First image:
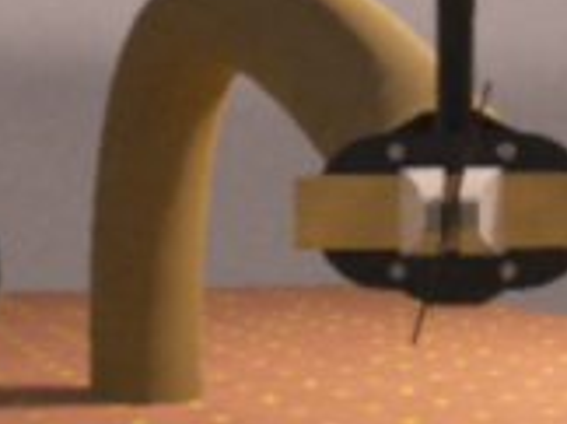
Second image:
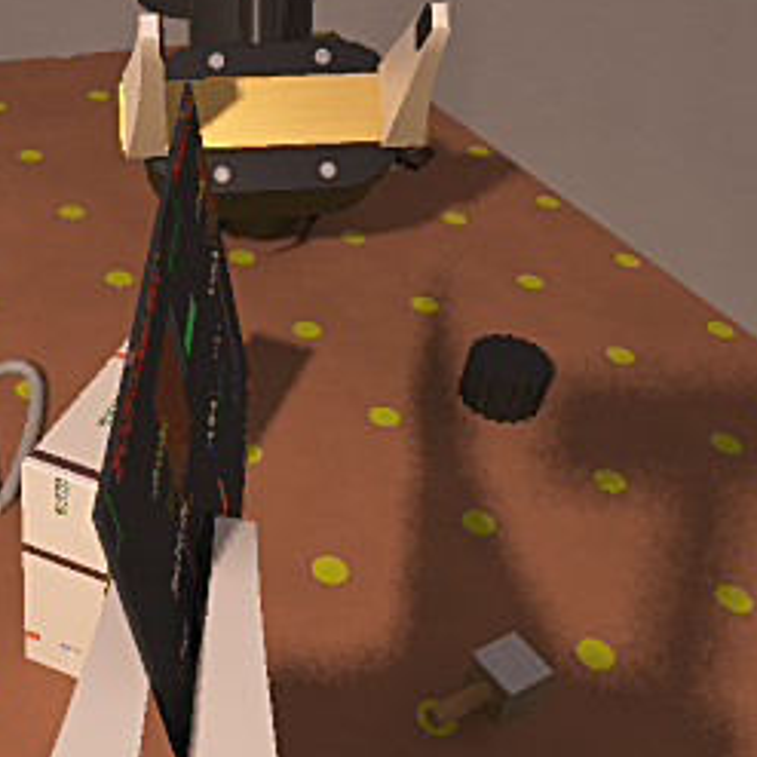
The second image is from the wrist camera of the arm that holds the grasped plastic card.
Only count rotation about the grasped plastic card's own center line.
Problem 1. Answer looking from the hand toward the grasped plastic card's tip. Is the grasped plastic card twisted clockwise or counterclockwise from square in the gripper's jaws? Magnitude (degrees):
Counterclockwise, 16.9°
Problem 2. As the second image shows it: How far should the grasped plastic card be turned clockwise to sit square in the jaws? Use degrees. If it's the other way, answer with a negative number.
+16.9
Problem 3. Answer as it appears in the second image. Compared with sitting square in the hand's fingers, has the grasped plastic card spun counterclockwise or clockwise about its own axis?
Counterclockwise
